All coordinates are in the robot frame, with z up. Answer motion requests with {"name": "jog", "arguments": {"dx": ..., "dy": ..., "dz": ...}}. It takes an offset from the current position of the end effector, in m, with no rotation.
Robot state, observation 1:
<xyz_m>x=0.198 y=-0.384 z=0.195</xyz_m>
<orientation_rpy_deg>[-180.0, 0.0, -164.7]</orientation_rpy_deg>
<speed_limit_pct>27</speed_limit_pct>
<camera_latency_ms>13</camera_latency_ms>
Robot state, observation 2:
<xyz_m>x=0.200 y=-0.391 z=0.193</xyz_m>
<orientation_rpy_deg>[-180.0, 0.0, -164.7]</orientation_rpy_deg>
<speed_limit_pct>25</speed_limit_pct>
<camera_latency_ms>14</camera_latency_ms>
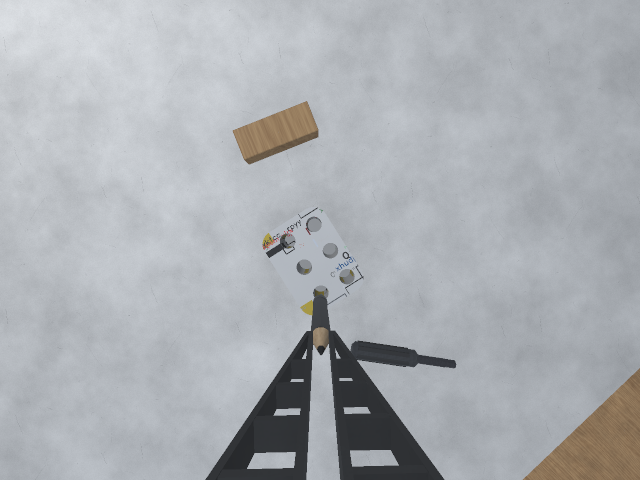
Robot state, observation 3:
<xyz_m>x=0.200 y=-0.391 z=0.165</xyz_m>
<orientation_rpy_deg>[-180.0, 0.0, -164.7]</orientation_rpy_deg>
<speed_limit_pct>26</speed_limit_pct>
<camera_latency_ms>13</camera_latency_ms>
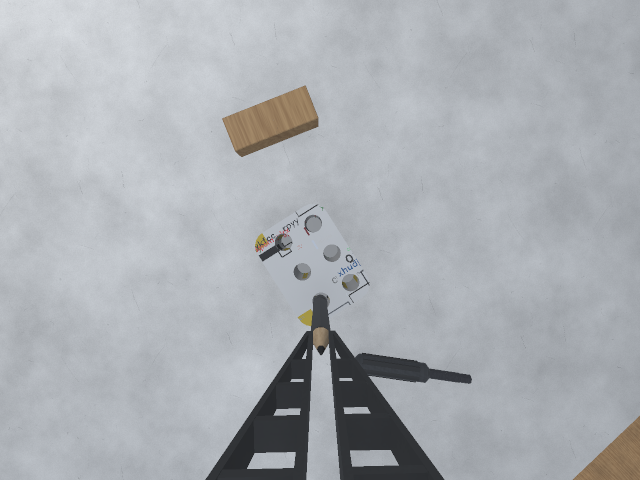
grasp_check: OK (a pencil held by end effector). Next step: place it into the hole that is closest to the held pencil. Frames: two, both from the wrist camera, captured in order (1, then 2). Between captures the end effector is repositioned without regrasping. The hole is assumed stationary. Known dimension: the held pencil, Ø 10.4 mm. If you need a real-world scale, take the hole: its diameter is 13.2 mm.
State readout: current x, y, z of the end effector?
x=0.200 y=-0.391 z=0.165
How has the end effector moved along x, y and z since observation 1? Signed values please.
x=0.002 y=-0.007 z=-0.030
